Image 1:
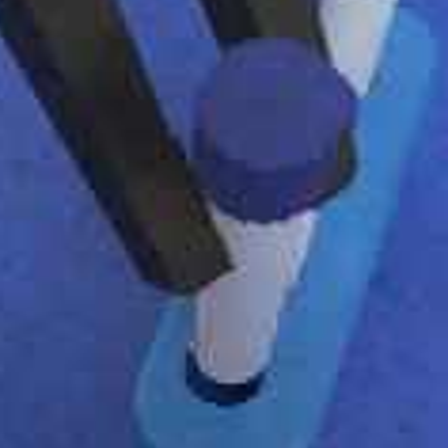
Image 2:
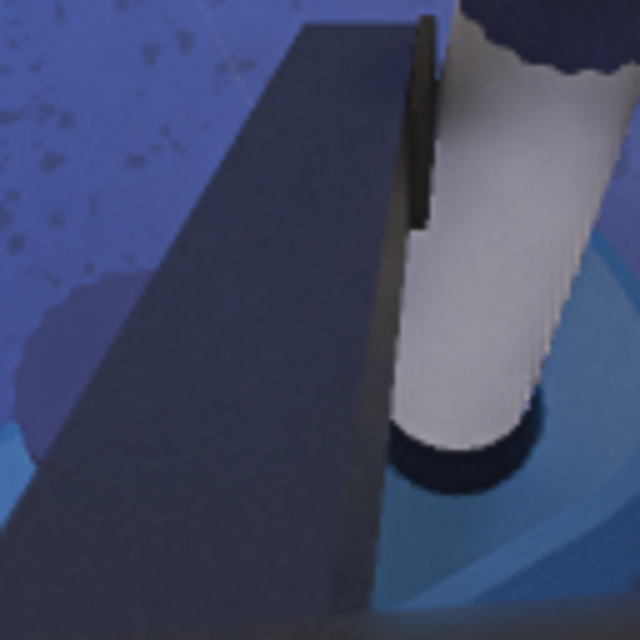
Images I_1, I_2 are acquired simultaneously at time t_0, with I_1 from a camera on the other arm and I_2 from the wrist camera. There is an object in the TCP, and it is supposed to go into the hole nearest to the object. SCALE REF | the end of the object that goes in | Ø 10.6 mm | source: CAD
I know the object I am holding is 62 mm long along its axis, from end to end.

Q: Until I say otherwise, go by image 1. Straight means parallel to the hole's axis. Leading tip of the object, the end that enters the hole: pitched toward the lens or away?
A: Away

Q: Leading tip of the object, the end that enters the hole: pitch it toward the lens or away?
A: Toward the lens

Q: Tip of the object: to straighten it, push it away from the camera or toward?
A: Toward
